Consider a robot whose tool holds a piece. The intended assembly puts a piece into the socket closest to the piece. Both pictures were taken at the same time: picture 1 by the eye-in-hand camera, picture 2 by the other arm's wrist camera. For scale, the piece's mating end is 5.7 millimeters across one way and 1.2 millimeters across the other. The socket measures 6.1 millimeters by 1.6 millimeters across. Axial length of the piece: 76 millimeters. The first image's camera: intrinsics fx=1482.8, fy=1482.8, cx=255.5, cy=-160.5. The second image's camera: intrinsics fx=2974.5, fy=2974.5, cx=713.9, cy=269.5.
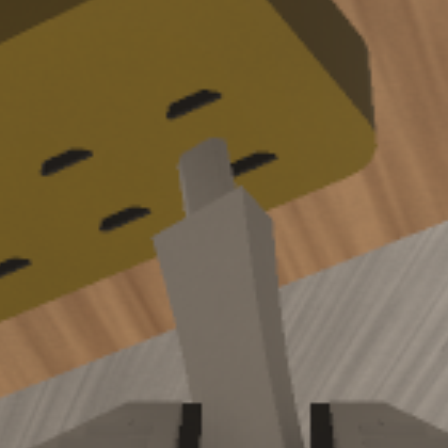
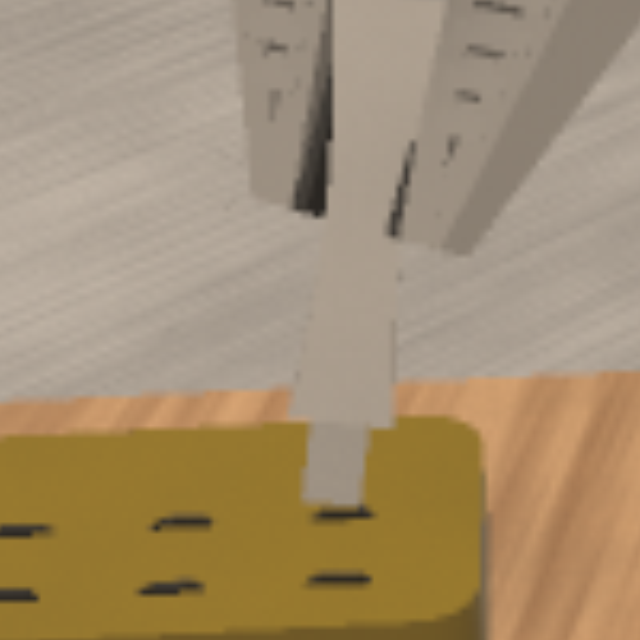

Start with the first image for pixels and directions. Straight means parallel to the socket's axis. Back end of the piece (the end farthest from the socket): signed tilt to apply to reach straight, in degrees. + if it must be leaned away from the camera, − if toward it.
6°
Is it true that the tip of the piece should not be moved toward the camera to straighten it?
No
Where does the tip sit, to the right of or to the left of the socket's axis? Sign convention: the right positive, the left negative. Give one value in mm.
0.9
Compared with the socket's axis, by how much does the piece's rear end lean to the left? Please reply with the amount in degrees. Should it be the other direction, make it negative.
-8
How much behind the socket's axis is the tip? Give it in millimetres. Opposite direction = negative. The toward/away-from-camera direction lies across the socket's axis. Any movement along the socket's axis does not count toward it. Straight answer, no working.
2.7
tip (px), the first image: (198, 149)
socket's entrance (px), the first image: (191, 103)
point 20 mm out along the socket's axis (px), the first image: (183, 265)
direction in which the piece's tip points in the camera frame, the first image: [-0.15, -0.49, 0.86]
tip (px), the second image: (331, 500)
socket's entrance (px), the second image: (343, 514)
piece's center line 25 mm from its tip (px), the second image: (356, 284)
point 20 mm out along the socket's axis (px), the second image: (325, 345)
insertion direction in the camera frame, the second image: [0.02, 0.85, 0.52]
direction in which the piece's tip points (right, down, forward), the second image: [-0.16, 0.85, 0.50]
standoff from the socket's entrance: 3.7 mm
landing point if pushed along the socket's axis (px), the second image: (334, 530)
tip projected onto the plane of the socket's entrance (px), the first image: (199, 121)
